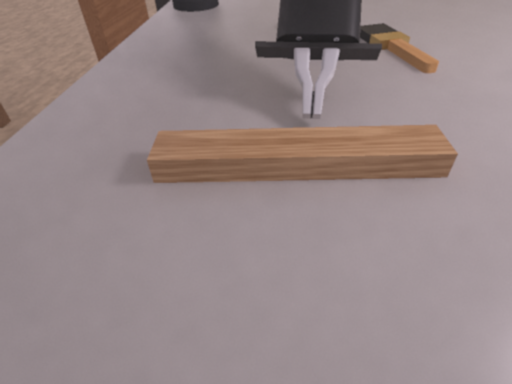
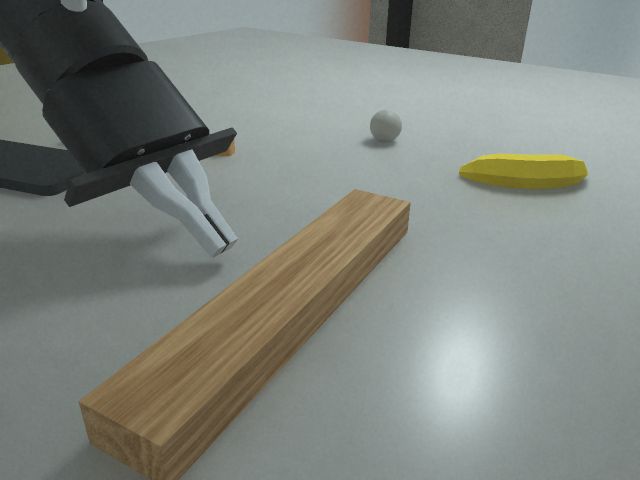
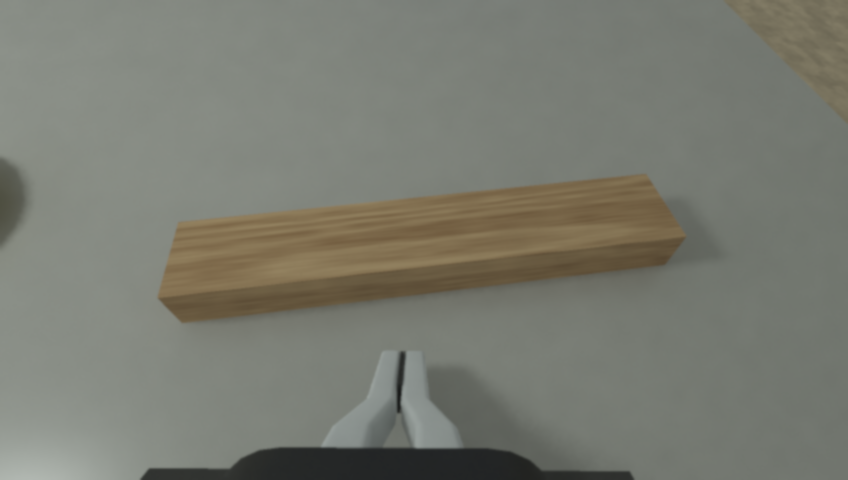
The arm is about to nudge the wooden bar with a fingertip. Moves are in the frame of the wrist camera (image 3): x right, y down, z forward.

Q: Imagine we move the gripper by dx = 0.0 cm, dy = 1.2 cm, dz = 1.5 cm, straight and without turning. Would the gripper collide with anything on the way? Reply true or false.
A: true

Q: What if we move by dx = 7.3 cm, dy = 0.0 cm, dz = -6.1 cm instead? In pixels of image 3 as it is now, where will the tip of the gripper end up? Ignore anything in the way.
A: (681, 434)
